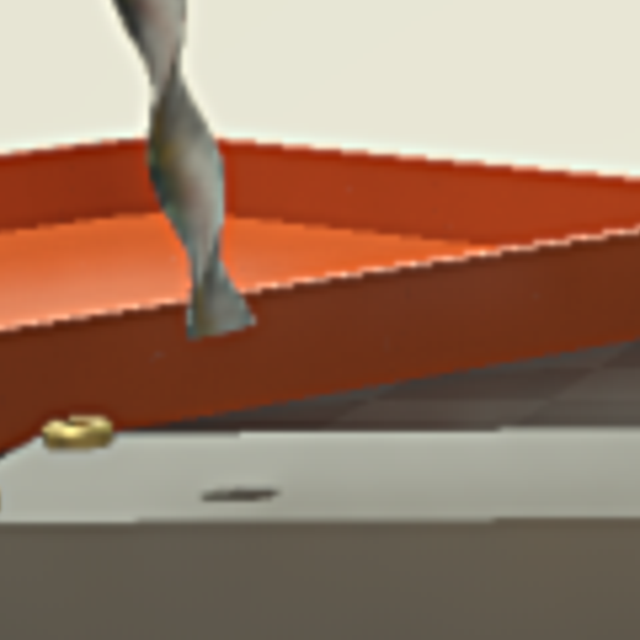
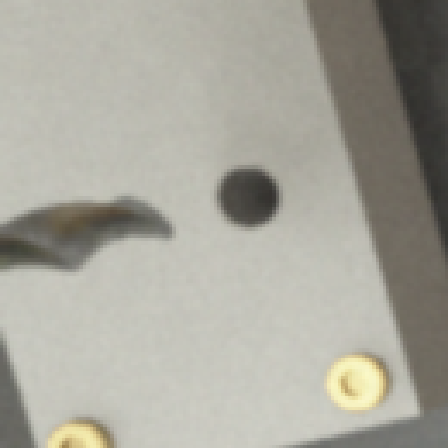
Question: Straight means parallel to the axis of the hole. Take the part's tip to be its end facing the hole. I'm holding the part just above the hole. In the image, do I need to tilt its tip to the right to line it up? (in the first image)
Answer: No
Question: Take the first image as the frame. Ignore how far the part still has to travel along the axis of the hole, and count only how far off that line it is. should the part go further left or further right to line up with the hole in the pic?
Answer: further right
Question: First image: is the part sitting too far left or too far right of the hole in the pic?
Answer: too far left
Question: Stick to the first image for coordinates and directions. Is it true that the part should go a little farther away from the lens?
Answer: No
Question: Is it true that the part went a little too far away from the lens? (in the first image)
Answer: Yes
